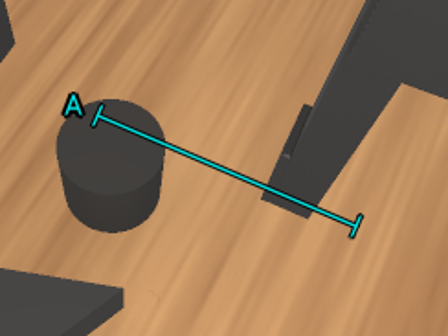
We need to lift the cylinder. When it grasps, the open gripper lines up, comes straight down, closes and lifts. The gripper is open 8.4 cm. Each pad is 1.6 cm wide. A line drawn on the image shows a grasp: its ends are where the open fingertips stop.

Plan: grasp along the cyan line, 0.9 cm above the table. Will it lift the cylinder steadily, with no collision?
No.
